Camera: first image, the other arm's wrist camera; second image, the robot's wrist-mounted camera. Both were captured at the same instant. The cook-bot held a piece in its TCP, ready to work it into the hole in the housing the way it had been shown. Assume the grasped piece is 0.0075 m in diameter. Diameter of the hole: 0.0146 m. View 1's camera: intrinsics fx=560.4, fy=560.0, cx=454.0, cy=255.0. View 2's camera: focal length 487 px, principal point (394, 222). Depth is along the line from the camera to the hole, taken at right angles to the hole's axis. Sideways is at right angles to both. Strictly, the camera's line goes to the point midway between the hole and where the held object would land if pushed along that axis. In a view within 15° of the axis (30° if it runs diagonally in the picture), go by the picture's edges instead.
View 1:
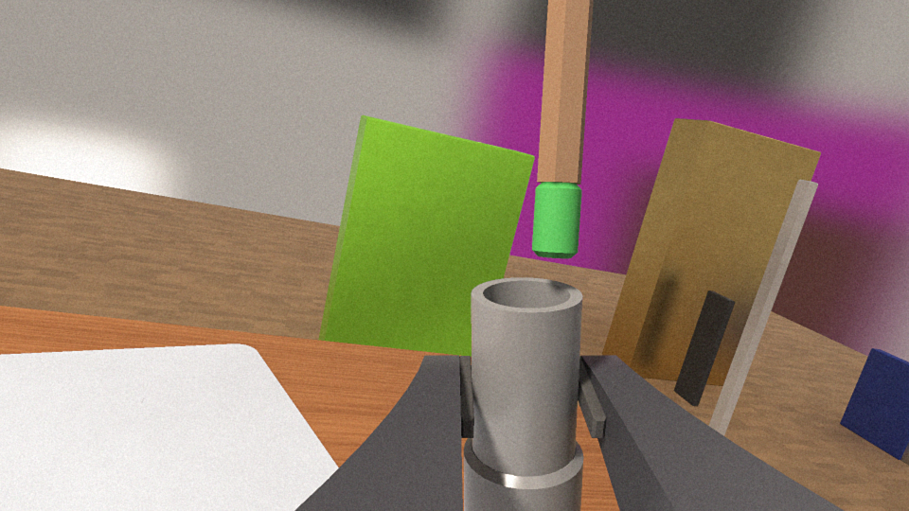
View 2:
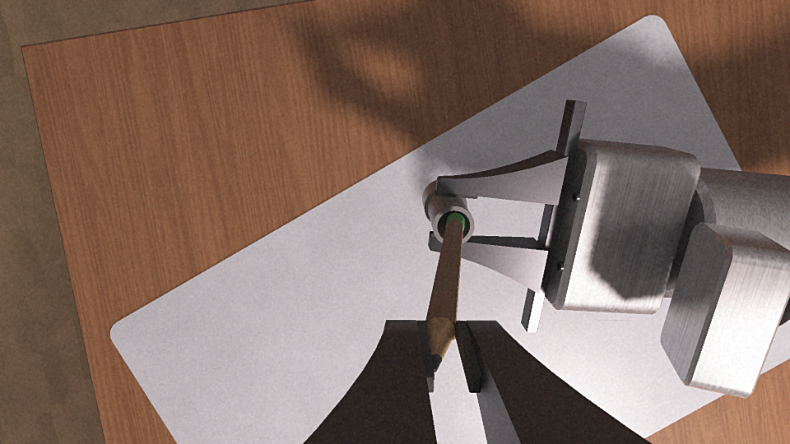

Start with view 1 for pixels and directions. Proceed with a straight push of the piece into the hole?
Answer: No. Swing the piece's back end 11 degrees nearer to the camera, pivoting on its leading end. Move the piece 4.4 mm to the left. Then guide it straight in.
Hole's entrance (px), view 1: (526, 293)
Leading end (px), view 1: (554, 257)
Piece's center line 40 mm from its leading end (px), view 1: (570, 8)
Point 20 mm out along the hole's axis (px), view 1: (528, 173)
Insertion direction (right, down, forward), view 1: [0.01, 0.97, 0.25]
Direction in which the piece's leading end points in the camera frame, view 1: [-0.05, 1.00, 0.08]
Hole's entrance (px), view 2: (453, 226)
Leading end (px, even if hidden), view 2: (455, 220)
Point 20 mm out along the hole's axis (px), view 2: (460, 242)
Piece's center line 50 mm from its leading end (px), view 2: (450, 255)
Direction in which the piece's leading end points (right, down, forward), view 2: [0.15, -0.23, 0.96]
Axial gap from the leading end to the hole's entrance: 6.1 mm
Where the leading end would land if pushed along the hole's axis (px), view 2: (453, 216)
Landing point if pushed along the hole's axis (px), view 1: (553, 292)
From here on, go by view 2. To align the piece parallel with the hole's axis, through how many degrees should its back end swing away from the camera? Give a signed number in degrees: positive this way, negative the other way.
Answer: 8
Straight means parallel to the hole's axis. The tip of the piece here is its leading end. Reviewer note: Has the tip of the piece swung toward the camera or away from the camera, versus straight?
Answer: The tip has swung 8° away from the camera.
